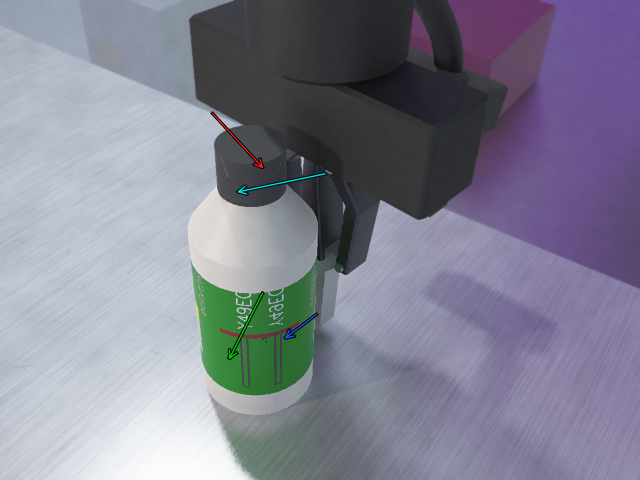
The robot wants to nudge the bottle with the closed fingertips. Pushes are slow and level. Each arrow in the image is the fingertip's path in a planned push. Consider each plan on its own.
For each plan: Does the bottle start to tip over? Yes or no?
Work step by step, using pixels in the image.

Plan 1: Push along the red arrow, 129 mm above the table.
Center of mass: (255, 289)
Path: (212, 113) to (262, 167)
The push is 129 mm up, and the edge of the base is 27 mm past the center of mass.
Tipping takes table friction over about 0.2, and most tables have more.
Answer: Yes

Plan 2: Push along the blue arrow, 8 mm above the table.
Center of mass: (255, 289)
Path: (316, 314) to (285, 337)
The push is 8 mm up, and the edge of the base is 27 mm past the center of mass.
Tipping takes table friction over about 3.4, and most tables have less.
Answer: No

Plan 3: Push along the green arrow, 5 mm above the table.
Center of mass: (255, 289)
Path: (262, 292) to (229, 358)
The push is 5 mm up, and the edge of the base is 27 mm past the center of mass.
Tipping takes table friction over about 5.4, and most tables have less.
Answer: No
